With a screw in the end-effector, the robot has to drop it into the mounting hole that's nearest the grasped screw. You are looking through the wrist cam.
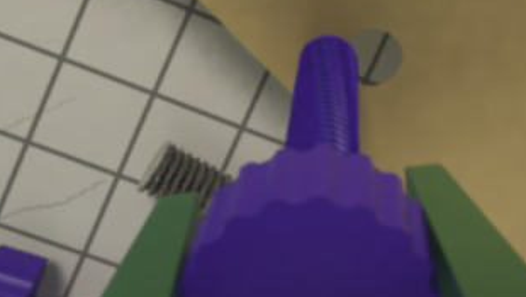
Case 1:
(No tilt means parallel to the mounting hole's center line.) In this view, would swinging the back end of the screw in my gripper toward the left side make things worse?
Yes

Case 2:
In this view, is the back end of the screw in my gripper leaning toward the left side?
Yes

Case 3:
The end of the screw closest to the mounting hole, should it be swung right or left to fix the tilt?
It should be swung left.

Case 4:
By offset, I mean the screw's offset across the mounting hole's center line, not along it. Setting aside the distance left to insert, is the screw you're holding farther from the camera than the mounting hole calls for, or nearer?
Nearer

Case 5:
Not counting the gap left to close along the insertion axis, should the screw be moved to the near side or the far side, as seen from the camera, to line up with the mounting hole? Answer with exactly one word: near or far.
far

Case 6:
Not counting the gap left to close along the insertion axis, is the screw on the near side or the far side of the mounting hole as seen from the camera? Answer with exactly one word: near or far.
near

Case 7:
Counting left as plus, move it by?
-7.2 mm

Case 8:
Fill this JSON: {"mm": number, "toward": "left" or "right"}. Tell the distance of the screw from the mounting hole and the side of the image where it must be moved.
{"mm": 7.2, "toward": "right"}
